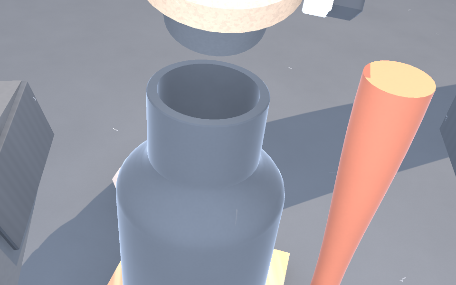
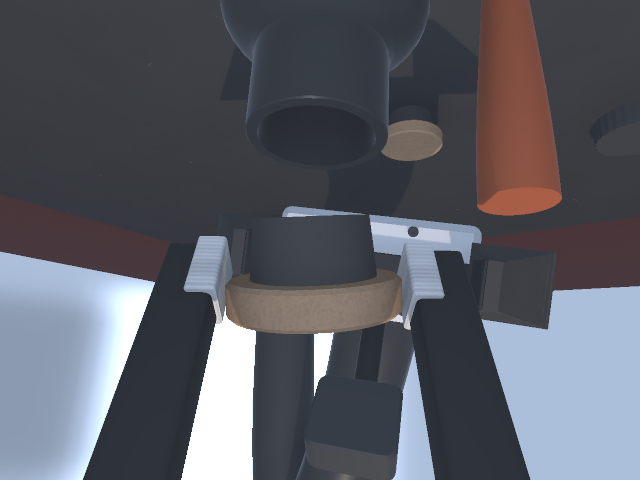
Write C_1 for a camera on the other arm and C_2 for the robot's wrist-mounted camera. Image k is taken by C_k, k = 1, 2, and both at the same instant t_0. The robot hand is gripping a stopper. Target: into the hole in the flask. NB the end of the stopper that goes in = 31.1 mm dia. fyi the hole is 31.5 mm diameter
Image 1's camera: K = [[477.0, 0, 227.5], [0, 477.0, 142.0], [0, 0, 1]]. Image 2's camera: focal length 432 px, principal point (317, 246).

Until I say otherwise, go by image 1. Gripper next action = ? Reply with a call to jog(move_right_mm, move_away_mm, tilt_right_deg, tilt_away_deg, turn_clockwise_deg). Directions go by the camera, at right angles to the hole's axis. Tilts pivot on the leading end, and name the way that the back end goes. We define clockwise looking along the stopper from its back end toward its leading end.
jog(-0.3, -1.9, -2, 20, 0)
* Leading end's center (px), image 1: (215, 17)
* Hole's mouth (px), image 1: (208, 89)
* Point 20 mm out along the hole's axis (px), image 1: (213, 28)
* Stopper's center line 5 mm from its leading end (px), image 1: (217, 3)
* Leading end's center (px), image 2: (311, 216)
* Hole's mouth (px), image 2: (316, 139)
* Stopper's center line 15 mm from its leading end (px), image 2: (313, 276)
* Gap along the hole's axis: 22.4 mm
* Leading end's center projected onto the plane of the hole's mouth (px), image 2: (316, 135)
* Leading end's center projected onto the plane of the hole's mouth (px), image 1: (210, 86)

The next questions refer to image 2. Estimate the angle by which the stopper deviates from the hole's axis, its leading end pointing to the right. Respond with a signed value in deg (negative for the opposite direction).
-6

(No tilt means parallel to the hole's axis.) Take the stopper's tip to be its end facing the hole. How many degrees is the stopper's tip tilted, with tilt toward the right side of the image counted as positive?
-6°
